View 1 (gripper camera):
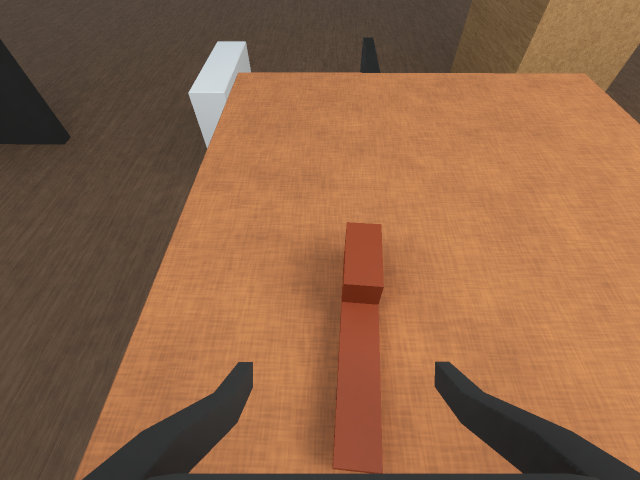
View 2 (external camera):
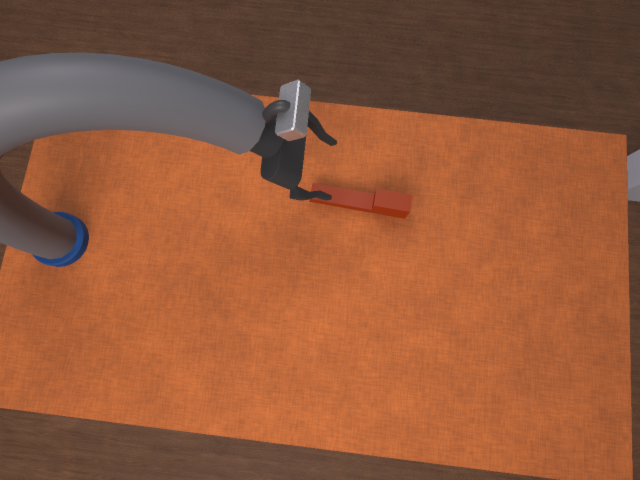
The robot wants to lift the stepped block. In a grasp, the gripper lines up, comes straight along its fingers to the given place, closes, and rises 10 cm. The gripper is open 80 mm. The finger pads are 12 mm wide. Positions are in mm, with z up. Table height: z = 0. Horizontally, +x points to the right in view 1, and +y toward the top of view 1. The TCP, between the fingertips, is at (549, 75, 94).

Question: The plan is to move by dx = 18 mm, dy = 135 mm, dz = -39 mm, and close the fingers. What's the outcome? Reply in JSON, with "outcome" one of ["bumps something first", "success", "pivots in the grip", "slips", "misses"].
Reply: {"outcome": "misses"}

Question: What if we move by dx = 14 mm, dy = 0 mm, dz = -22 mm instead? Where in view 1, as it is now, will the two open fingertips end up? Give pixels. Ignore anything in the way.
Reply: (288, 387) and (450, 386)

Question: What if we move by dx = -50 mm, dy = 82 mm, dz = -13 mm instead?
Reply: (194, 245) and (320, 245)
